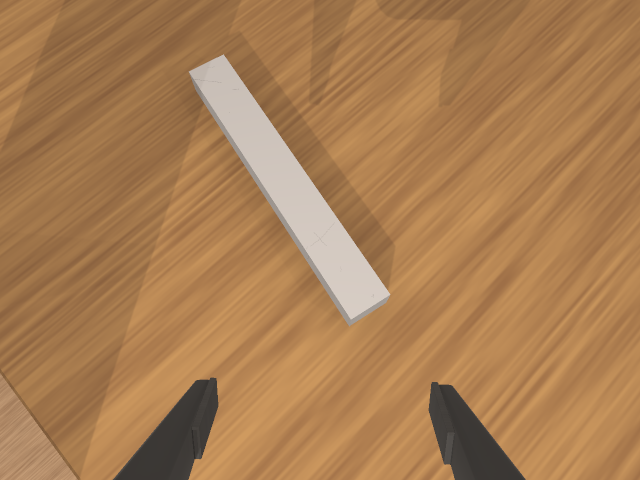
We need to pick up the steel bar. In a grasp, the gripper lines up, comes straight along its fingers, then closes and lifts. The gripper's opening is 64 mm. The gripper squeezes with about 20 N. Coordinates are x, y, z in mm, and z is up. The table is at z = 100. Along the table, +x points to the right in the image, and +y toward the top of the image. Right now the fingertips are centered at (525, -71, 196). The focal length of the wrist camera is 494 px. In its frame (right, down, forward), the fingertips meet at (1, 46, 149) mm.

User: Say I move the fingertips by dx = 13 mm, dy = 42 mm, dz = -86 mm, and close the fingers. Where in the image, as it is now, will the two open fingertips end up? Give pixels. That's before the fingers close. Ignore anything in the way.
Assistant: (284, 314) and (413, 316)

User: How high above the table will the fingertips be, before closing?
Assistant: 9 mm

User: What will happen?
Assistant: It slips out as the fingers close.
